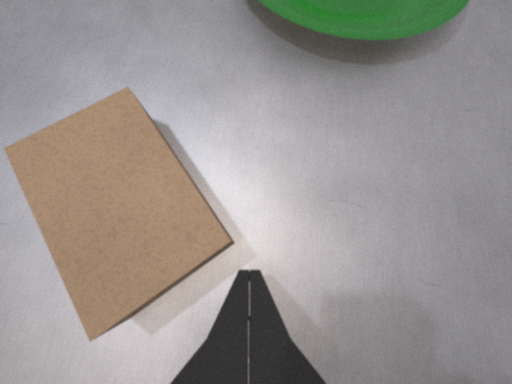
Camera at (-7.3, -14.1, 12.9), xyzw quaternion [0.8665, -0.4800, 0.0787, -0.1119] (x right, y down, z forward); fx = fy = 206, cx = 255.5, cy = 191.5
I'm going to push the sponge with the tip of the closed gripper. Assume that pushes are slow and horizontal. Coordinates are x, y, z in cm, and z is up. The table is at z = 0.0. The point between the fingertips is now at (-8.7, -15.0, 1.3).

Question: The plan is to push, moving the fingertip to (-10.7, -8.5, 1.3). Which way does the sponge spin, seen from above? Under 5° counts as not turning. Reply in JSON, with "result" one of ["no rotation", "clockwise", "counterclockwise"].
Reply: {"result": "clockwise"}
